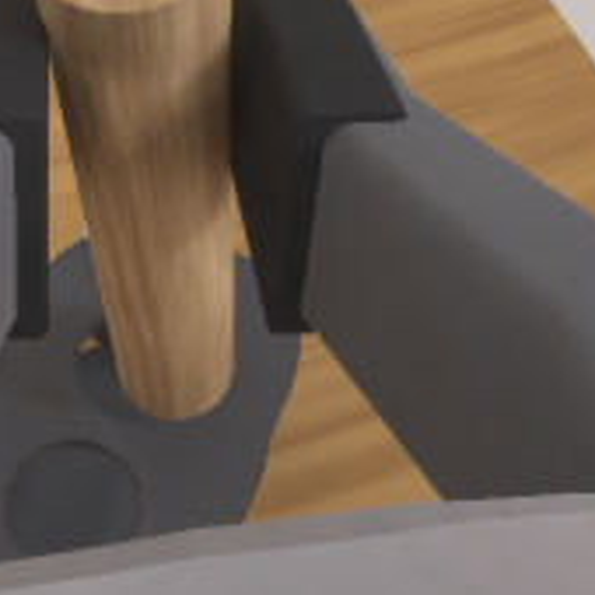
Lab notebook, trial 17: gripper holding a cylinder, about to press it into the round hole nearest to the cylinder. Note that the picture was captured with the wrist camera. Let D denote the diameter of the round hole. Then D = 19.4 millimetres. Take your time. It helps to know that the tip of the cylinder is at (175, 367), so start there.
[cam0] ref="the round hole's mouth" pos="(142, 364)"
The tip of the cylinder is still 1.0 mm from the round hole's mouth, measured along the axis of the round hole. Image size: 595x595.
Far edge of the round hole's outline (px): (148, 306)
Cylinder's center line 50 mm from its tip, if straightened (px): (198, 172)
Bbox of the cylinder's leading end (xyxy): [119, 317, 232, 420]

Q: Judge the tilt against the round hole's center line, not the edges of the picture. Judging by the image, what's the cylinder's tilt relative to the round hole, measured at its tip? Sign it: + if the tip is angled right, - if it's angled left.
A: 5°

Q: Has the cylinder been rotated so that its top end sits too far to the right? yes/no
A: no
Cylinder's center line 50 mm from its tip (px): (156, 198)
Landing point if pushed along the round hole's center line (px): (175, 370)

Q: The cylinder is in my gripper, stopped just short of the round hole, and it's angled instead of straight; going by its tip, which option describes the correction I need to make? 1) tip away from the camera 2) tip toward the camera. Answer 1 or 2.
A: 2

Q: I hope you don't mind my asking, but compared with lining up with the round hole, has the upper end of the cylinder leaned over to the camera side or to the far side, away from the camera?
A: Camera side

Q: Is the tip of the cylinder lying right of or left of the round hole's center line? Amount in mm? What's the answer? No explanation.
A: Right, 5 mm

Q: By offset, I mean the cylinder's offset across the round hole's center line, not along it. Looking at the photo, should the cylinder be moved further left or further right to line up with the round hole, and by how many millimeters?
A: Further left, 5 mm
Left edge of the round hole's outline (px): (75, 358)
